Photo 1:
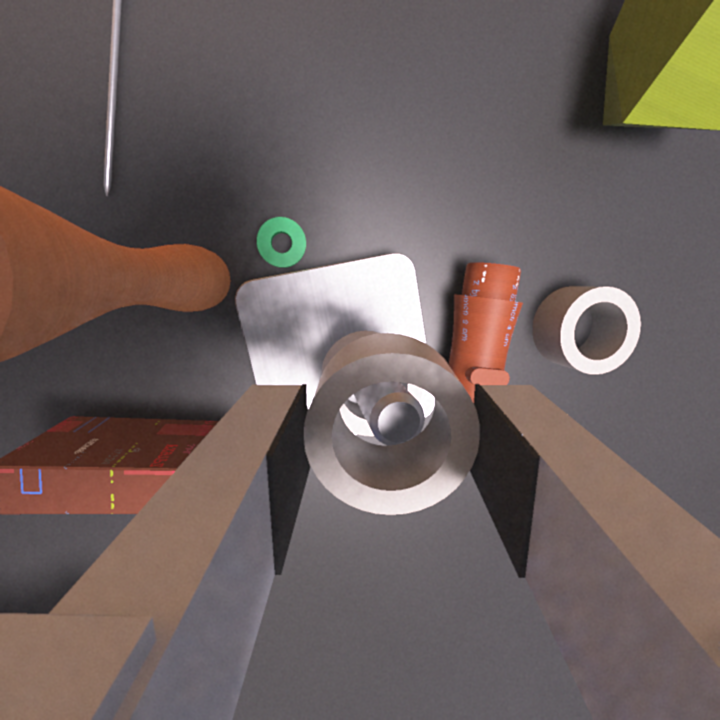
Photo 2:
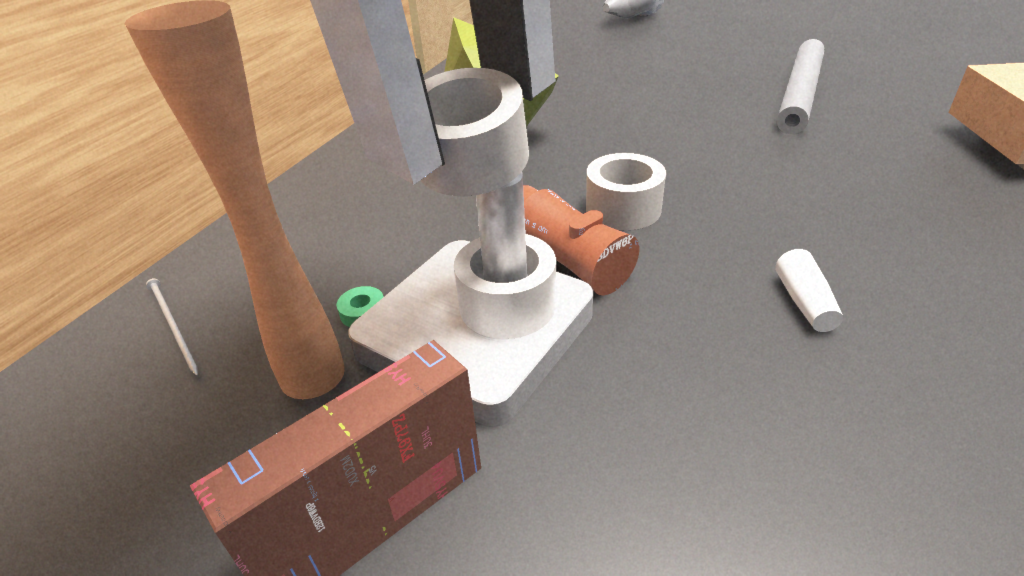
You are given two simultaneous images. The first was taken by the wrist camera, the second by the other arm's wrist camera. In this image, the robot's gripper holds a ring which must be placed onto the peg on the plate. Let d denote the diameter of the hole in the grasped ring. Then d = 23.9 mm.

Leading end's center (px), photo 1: [386, 401]
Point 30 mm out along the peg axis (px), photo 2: [490, 73]

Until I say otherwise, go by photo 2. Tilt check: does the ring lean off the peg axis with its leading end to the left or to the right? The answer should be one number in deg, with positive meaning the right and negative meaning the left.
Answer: 5

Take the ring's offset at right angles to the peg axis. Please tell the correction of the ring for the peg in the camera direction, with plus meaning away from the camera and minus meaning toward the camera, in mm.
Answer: -2.3 mm
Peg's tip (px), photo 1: [399, 422]
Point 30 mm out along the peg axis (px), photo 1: [437, 476]
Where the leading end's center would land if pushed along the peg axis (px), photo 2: [473, 168]

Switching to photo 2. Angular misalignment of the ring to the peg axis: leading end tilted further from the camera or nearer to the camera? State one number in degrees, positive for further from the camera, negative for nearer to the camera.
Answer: 9

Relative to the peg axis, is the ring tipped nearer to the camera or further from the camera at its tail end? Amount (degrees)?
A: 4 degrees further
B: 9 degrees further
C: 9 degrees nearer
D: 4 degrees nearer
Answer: C
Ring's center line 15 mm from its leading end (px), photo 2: [463, 117]
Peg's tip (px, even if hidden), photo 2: [497, 170]
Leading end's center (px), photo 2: [472, 158]
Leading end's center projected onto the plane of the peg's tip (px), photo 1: [384, 398]
